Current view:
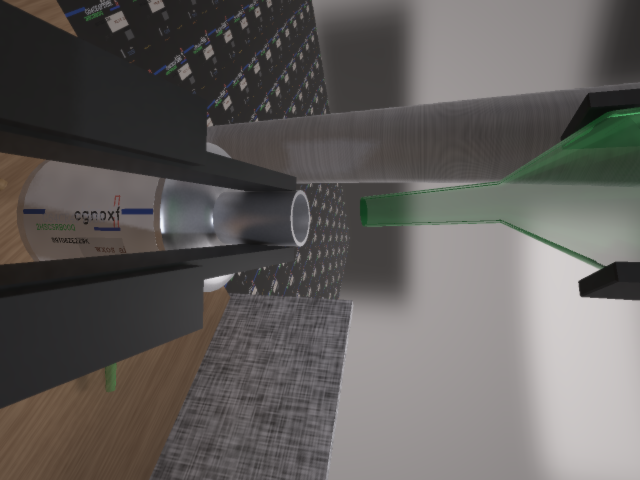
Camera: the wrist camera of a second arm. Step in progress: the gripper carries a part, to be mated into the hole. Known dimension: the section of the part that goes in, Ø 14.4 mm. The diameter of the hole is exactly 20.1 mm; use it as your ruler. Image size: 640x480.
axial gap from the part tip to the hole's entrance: 26.2 mm
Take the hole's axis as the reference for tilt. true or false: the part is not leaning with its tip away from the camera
false
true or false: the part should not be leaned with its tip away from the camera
true
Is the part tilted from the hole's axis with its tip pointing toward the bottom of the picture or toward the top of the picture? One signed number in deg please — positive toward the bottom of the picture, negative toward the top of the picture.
4
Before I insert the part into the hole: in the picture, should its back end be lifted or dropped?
Dropped
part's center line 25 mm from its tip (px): (430, 207)
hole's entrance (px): (301, 218)
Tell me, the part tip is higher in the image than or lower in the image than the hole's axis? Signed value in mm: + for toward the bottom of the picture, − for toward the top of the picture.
-2.6
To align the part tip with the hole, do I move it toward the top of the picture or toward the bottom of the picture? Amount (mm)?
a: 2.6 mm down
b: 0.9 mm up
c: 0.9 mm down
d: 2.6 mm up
a
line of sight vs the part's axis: 78 degrees
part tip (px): (363, 211)
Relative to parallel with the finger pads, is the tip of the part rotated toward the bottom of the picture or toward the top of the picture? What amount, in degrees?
3 degrees down
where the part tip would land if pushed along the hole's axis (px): (299, 212)
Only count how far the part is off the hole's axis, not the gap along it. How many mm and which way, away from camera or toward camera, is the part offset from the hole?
1.9 mm toward the camera.
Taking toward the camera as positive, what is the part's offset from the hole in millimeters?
1.9 mm
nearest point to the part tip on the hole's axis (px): (363, 218)
